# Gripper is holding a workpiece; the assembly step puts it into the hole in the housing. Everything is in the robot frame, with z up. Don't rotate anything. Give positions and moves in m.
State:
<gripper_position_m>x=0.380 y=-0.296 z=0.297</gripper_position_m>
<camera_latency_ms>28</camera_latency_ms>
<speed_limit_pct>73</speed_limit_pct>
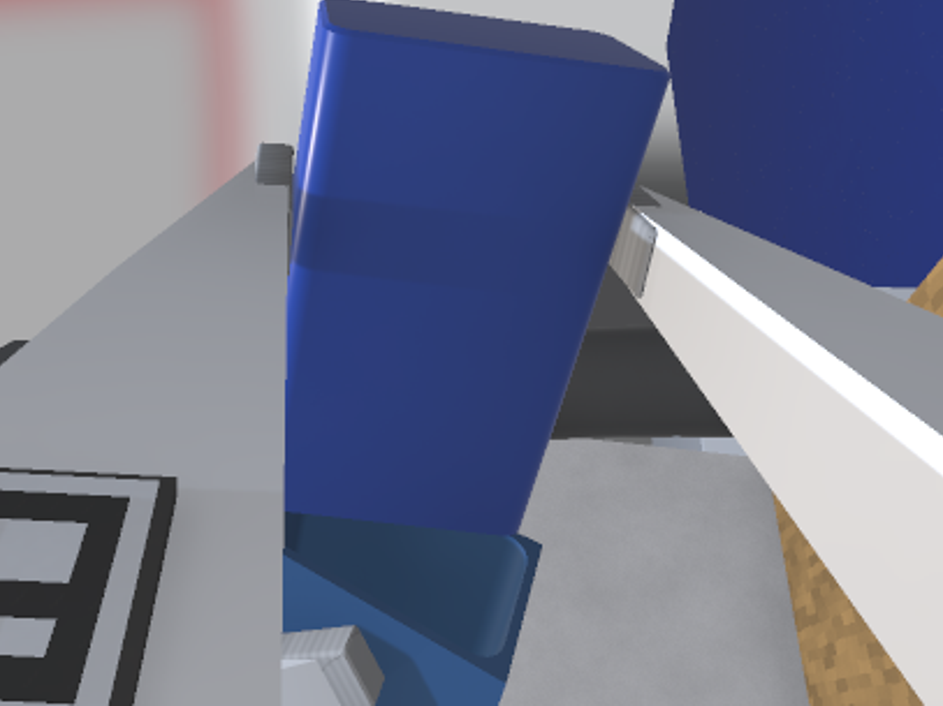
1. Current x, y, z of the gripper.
x=0.380 y=-0.296 z=0.297
